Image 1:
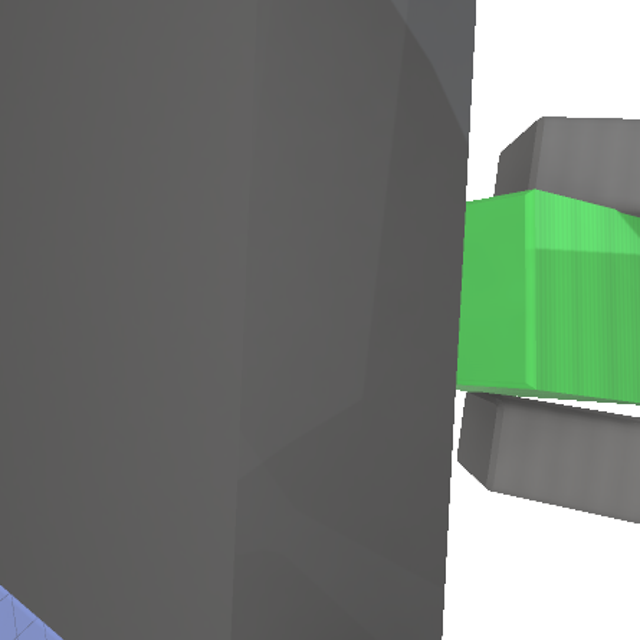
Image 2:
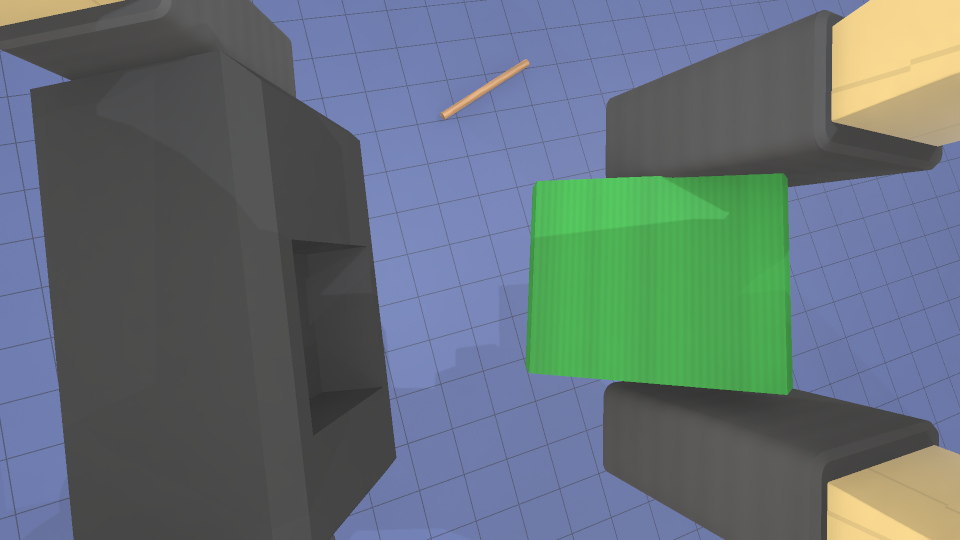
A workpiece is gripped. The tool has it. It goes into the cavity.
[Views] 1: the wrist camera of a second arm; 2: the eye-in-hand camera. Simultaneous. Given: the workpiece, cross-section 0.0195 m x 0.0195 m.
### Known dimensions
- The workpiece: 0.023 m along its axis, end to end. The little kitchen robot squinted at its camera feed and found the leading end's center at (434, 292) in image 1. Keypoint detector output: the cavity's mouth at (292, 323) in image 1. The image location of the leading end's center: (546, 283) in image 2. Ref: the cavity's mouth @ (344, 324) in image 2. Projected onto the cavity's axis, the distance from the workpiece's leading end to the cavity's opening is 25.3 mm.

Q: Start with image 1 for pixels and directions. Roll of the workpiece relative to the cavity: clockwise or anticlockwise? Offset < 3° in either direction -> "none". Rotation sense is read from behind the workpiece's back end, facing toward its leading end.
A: clockwise
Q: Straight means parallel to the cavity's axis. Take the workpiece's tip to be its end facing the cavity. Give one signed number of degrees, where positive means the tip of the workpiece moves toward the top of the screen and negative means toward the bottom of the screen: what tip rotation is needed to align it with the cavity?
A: -9
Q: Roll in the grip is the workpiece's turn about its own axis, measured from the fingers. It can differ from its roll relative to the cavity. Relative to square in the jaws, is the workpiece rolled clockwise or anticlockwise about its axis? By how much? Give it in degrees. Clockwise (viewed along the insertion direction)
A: 8° clockwise
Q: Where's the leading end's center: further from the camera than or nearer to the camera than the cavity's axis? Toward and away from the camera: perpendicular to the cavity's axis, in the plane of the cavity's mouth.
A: further
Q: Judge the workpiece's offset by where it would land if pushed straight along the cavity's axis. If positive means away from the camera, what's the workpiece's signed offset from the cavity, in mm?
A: +1.4 mm
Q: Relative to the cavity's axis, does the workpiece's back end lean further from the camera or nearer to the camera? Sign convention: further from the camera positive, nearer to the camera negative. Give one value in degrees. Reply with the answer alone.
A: -9
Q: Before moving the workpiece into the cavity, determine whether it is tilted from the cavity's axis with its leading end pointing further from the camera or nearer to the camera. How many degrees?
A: 9° further
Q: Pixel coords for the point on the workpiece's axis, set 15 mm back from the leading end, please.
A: (529, 309)
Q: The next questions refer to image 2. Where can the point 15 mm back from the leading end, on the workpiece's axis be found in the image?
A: (680, 286)
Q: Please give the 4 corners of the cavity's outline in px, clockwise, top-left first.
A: (291, 239), (367, 246), (383, 386), (313, 435)
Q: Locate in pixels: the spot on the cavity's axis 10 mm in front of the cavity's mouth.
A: (422, 316)
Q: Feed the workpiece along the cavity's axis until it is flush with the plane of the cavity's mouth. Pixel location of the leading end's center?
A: (348, 306)
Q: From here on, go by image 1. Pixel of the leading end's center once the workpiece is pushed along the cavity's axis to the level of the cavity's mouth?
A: (277, 297)
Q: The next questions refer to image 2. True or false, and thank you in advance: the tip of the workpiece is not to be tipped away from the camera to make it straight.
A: True
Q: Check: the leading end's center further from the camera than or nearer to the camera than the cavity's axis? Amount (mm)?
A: 1.6 mm further
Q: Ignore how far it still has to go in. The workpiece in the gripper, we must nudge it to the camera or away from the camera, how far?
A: To the camera, 1.6 mm.
